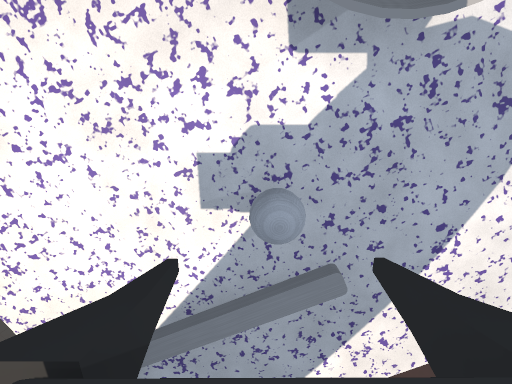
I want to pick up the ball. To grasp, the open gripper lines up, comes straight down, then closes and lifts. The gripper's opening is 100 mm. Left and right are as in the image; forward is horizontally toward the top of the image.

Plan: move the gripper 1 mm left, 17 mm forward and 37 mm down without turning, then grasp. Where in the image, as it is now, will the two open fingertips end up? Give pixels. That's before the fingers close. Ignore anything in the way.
(192, 209) and (347, 208)

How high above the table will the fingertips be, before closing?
21 mm

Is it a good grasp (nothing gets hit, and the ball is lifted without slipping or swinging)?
Yes

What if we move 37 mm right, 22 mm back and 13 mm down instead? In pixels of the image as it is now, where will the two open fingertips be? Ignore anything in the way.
(250, 284) and (418, 283)

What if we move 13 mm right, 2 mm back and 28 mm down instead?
(212, 241) and (371, 240)

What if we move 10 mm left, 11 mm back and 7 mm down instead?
(166, 274) and (346, 273)

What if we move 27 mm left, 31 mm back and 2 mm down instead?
(136, 312) and (315, 311)
